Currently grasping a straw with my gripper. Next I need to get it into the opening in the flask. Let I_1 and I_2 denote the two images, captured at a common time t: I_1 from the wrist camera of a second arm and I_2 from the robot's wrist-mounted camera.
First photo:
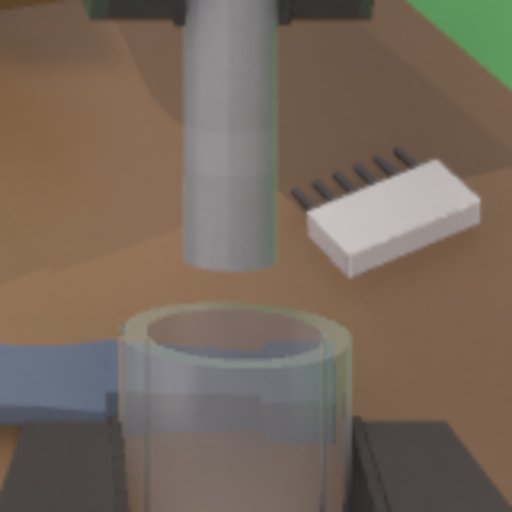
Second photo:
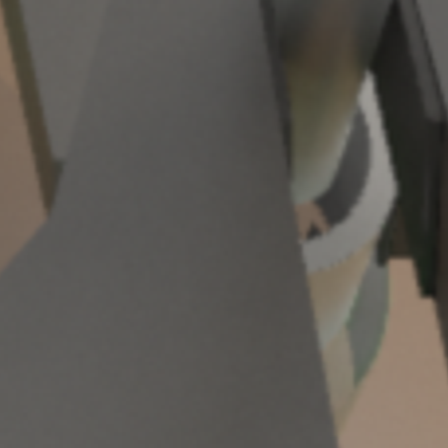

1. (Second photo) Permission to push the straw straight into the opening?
Yes. It's lined up and straight, so guide it straight in.
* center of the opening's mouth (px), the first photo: (235, 333)
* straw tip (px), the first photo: (229, 259)
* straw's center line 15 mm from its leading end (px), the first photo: (230, 71)
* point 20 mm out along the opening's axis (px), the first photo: (235, 79)
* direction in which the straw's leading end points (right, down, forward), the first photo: [0.00, 1.00, 0.02]
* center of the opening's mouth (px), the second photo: (276, 143)
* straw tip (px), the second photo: (286, 149)
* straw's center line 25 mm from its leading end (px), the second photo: (317, 29)
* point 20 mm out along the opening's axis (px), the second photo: (299, 52)
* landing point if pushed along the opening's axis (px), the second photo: (281, 171)
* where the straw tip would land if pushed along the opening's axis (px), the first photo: (229, 326)
